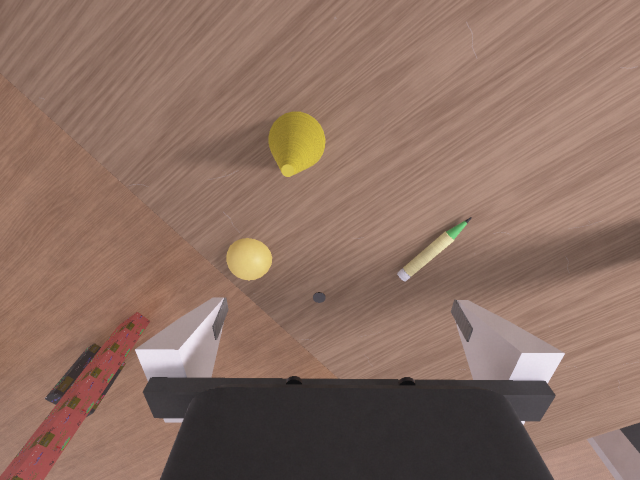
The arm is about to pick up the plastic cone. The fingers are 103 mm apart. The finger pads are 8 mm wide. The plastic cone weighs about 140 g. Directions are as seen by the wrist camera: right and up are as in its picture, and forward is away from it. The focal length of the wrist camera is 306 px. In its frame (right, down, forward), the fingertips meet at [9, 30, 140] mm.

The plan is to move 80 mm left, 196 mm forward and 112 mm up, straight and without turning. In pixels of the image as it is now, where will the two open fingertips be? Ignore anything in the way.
[208, 164] and [302, 165]

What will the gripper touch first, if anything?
The plastic cone

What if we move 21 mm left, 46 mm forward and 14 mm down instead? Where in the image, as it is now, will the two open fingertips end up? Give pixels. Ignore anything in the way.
[215, 311] and [384, 313]

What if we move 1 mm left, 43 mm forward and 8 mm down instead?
[247, 302] and [419, 304]
